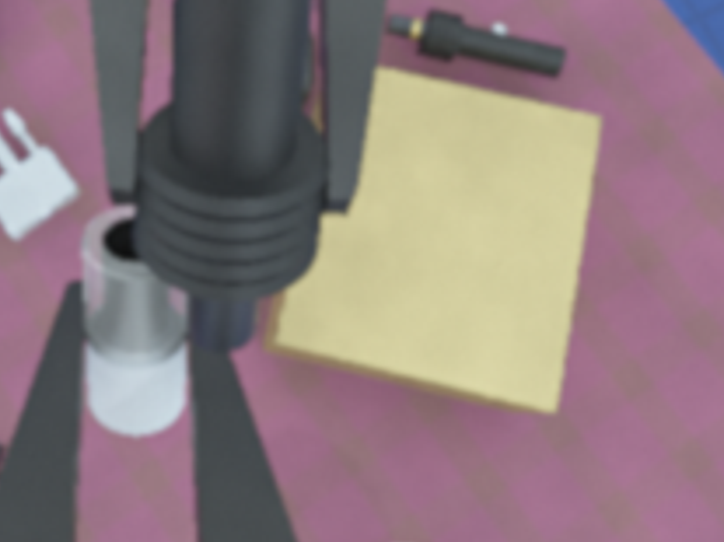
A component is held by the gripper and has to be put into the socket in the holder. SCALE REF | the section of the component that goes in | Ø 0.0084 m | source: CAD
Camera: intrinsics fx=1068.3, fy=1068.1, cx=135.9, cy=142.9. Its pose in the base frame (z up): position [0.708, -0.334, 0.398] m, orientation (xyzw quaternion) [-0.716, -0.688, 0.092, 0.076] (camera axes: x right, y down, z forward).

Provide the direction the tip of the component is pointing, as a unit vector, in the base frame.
[0.63, -0.04, -0.78]

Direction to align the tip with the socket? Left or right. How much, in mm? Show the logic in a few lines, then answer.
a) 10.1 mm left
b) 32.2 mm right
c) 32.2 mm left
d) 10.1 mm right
Tip at x=219, y=326, socket at x=136, y=239
Gap along the axis ≈ 0.2 mm
Pushed straight in, it lands at x=219, y=327
Its miss has a component of 85.9 px right
Scale that way ≈ 8.5 px/mm
Offset = 85.9 / 8.5 = 10.1 mm
Final answer: a

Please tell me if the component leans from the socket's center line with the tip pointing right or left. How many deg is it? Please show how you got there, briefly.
Tip at x=219, y=326
30 mm back along its center line: x=234, y=109
If it were straight, that would be at x=234, y=109
The difference has a component of 0.0 px right
At about 10.54 px/mm, that's 0.0 / 10.54 = 0.0 mm
Its back end leans asin(0.0 / 30) = 0° that way
Final answer: 0°

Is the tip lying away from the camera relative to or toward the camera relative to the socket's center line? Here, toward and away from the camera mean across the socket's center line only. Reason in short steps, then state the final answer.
Tip at x=219, y=326, socket at x=136, y=239
Gap along the axis ≈ 0.2 mm
Pushed straight in, it lands at x=219, y=327
Its miss has a component of 84.4 px toward the camera
Scale that way ≈ 6.05 px/mm
Offset = 84.4 / 6.05 = 14.0 mm
Final answer: toward

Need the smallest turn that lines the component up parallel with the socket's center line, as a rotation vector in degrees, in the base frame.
[0, 0, 0]

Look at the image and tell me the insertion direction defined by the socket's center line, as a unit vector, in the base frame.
[0.63, -0.04, -0.78]
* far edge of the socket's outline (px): x=138, y=216
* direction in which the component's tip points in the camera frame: [0.00, 0.79, 0.61]
